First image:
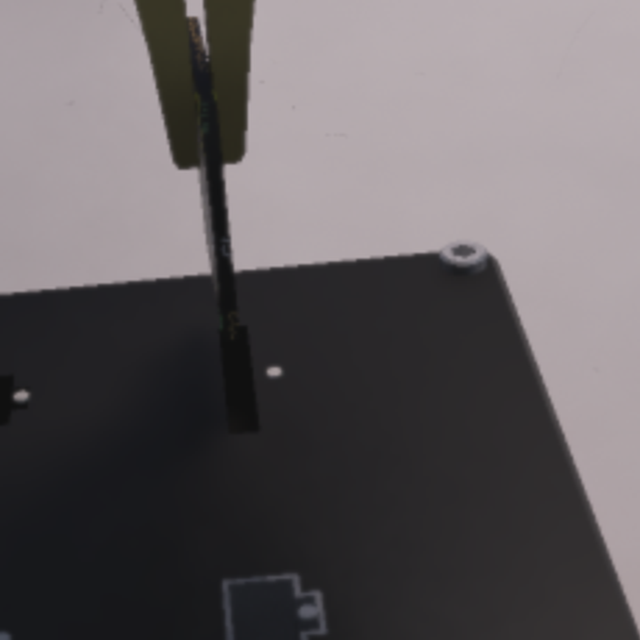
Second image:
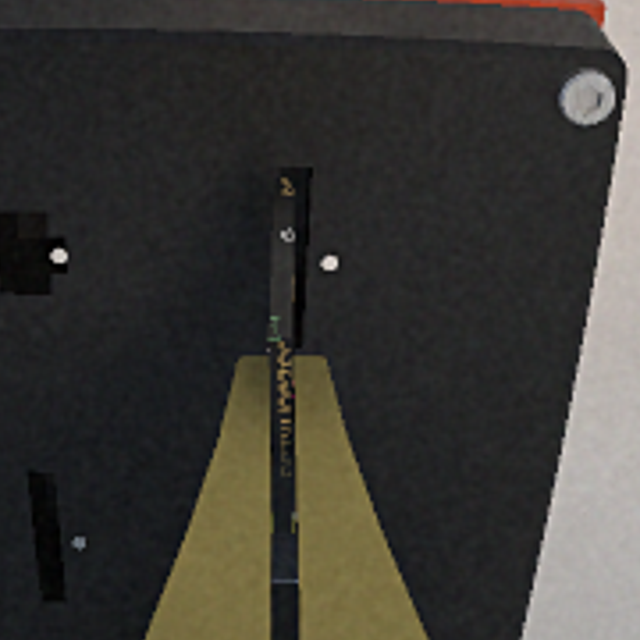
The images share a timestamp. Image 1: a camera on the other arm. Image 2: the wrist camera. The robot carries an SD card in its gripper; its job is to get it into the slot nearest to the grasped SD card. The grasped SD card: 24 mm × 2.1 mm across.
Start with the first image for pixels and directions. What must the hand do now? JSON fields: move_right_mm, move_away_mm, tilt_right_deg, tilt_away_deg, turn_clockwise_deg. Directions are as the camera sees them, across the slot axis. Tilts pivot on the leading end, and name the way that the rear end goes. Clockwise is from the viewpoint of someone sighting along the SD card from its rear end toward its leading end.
{"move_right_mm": 1.1, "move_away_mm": -4.9, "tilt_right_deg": 1, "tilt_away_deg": 2, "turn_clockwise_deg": 3}
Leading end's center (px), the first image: (222, 290)
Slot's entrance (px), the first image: (238, 377)
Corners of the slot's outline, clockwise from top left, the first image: (218, 328), (247, 325), (260, 431), (228, 434)
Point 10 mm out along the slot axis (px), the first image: (233, 312)
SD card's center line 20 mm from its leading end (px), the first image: (207, 150)
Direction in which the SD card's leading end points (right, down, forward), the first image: [0.11, 0.73, 0.67]
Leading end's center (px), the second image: (285, 268)
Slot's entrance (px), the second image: (291, 260)
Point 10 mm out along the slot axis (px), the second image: (292, 302)
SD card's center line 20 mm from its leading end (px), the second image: (283, 369)
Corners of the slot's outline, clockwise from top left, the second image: (279, 166), (312, 167), (302, 347), (272, 347)
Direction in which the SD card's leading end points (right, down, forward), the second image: [0.01, -0.54, 0.84]
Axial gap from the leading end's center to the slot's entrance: 10.6 mm
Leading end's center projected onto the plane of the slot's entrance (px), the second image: (284, 226)
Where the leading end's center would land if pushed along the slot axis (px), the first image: (228, 358)
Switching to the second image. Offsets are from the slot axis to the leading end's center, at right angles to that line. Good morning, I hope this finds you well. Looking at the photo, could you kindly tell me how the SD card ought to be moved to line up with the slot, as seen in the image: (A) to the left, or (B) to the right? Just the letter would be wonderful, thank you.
B
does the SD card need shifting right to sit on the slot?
yes
